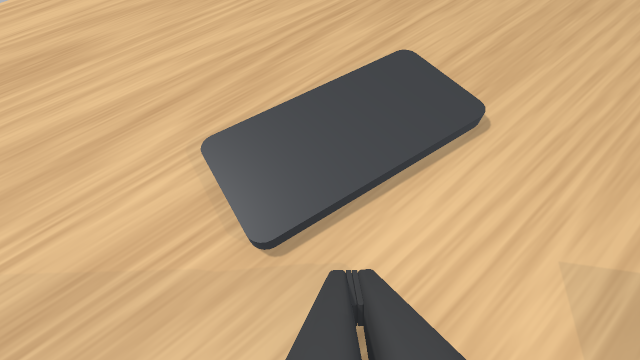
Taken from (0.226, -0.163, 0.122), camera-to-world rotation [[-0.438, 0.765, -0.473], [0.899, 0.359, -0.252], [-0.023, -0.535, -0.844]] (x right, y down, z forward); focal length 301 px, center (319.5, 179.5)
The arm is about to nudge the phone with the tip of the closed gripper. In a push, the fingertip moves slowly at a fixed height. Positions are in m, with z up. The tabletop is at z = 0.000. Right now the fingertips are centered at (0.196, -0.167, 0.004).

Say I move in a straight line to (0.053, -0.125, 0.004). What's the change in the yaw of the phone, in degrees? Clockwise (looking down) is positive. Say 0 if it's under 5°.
0

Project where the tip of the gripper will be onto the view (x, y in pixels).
(516, 82)
